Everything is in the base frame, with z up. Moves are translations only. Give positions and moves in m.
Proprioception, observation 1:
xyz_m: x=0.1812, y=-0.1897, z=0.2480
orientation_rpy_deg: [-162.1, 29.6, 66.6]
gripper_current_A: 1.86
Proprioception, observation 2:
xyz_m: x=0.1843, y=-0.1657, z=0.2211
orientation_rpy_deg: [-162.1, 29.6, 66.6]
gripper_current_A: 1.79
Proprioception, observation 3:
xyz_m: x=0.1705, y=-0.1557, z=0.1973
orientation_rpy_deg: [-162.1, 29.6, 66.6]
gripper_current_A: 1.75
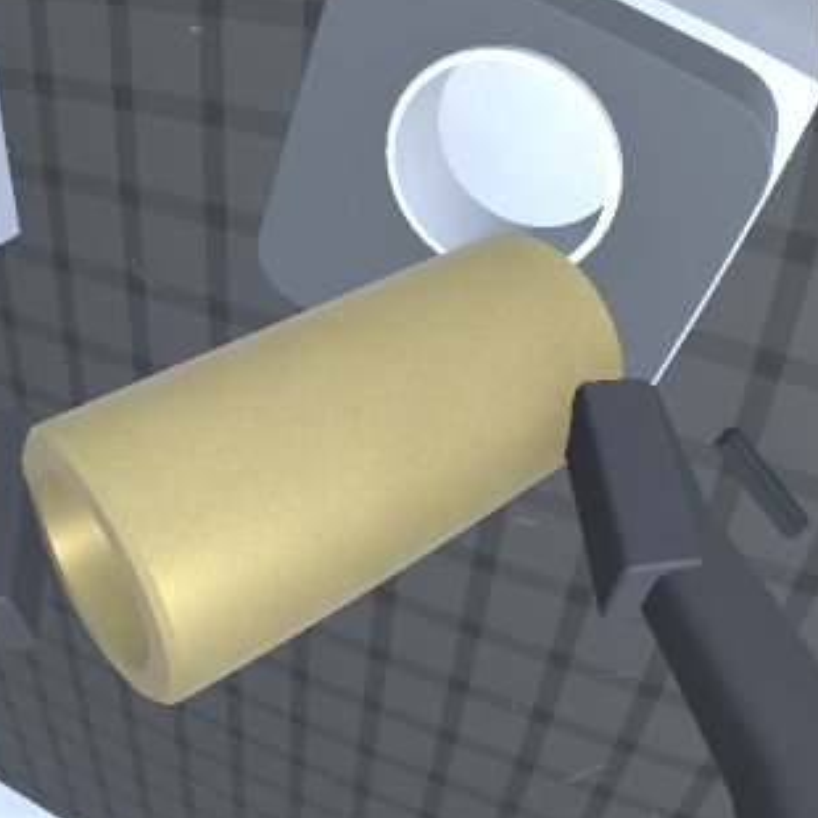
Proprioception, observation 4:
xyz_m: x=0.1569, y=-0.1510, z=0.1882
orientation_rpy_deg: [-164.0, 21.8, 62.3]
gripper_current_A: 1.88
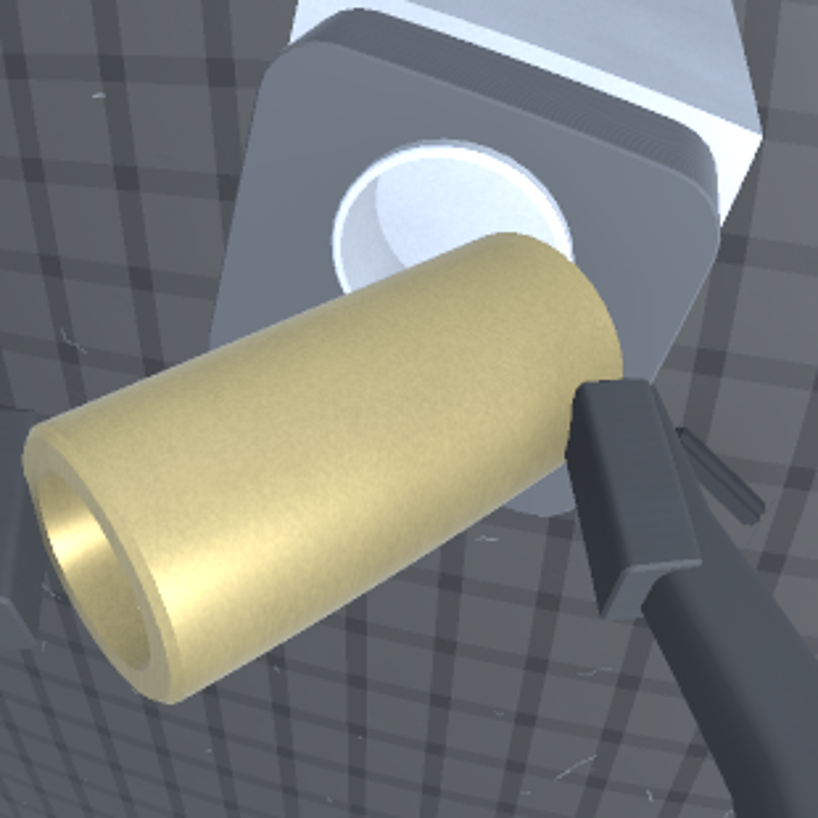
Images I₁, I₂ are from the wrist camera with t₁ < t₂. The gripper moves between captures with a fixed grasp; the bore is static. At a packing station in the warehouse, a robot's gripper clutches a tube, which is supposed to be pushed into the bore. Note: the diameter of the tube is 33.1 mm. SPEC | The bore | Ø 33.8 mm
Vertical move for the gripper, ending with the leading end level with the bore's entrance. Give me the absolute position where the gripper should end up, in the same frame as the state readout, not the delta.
x=0.1569, y=-0.1510, z=0.1777

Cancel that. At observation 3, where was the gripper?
x=0.1705, y=-0.1557, z=0.1973

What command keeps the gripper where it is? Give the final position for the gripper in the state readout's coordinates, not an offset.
x=0.1569, y=-0.1510, z=0.1882
